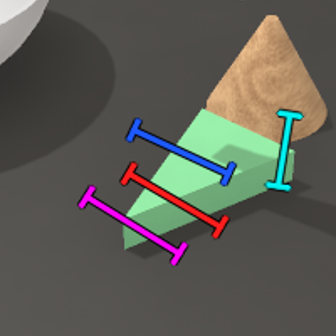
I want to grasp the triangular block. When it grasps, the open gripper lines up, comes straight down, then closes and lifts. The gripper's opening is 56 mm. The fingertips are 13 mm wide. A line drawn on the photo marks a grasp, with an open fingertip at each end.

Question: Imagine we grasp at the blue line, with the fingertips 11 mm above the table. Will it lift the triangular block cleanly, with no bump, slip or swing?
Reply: No.
